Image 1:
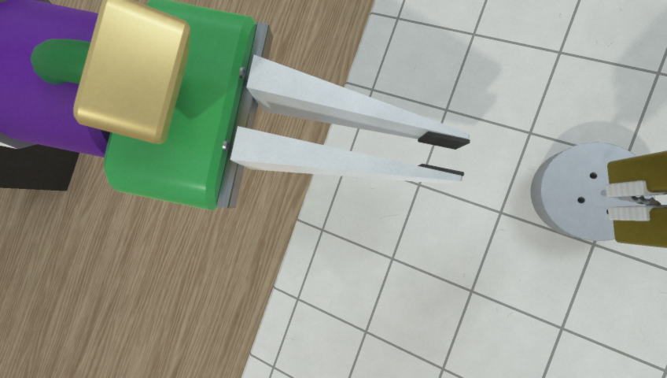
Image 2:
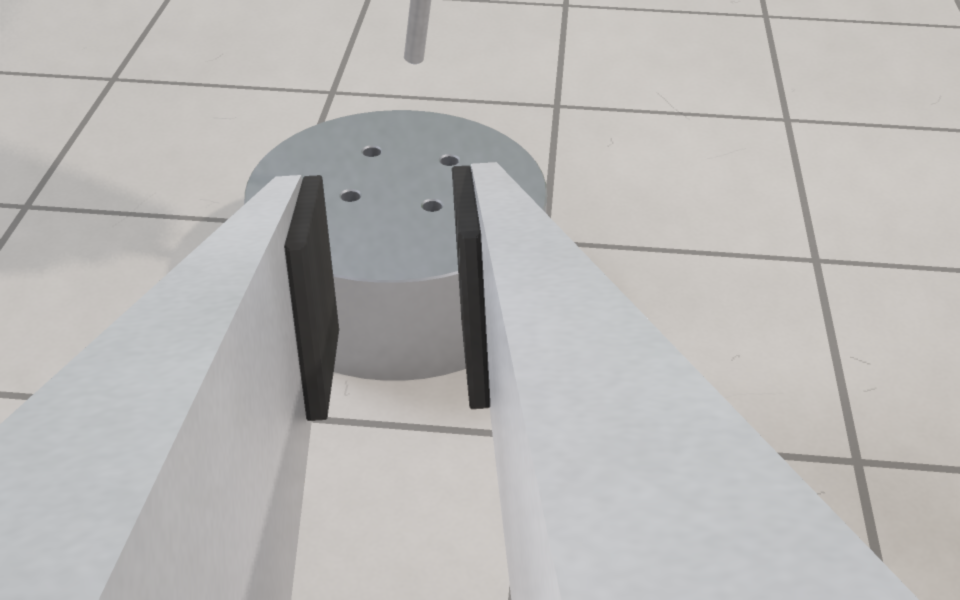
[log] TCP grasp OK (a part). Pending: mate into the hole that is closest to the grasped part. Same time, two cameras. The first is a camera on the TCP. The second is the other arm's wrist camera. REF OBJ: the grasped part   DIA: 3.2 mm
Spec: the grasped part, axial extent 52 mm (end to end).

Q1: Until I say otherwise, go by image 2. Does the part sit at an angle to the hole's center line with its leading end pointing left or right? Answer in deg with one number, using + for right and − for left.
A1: -7

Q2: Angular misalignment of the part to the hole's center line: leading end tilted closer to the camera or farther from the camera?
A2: farther

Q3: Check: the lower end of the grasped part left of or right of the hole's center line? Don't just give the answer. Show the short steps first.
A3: Leading end at (413, 59), hole at (432, 205)
Gap along the axis ≈ 28.4 mm
Pushed straight in, it lands at (417, 208)
Its miss has a component of 14.9 px left
Scale that way ≈ 5.82 px/mm
Offset = 14.9 / 5.82 = 2.6 mm
So: left

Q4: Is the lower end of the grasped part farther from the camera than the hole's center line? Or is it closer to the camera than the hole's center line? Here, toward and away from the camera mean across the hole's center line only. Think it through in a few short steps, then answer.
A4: Image 2: leading end at (413, 59), hole at (432, 205)
Image 1: leading end at (604, 192), hole at (581, 200)
Let g be the gap along the axis, d the offset away from image 2's camera, and s the offset to the right in image 2
s ≈ -2.6 mm
In image 2 it looks 22.7 mm out along the axis: 0.82 g + 0.58 d = 22.7
In image 1 it looks 9.1 mm out along the axis: 0.33 g + 0.91 d - 0.26 s = 9.1
Solving: g = 28.4 mm, d = -1.1 mm
So: closer
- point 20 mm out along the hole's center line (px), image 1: (597, 199)
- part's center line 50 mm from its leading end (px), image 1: (653, 202)
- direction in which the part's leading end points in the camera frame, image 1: [0.38, -0.04, 0.93]
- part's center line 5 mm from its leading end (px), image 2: (416, 32)
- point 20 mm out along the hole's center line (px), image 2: (430, 103)
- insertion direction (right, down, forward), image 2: [-0.01, 0.77, 0.64]
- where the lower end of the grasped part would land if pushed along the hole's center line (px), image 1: (580, 195)
